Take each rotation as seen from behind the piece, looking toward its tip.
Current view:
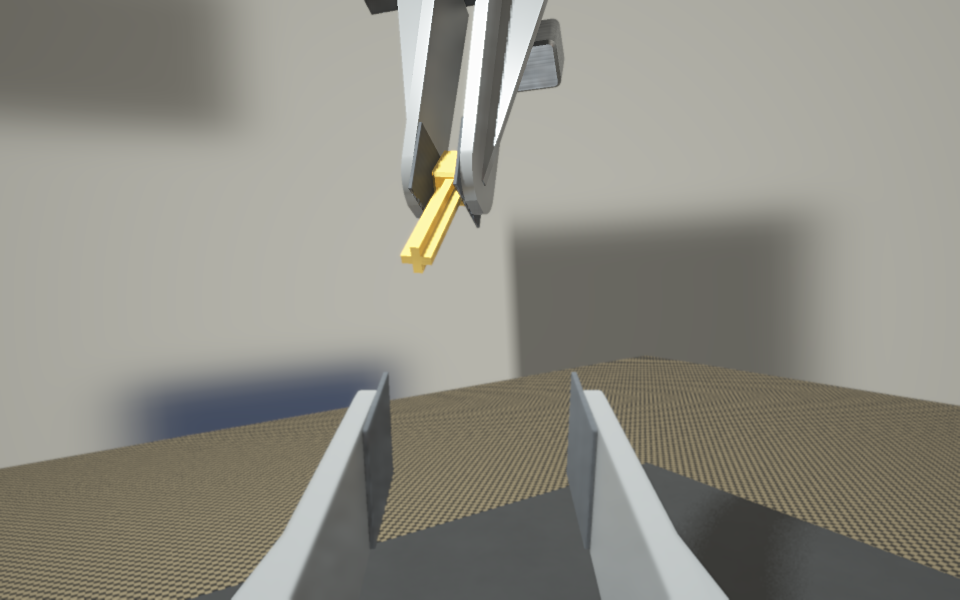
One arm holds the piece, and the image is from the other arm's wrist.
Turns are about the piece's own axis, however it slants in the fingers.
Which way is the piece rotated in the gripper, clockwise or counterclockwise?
Counterclockwise
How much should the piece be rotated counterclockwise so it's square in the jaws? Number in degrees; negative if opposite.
-8
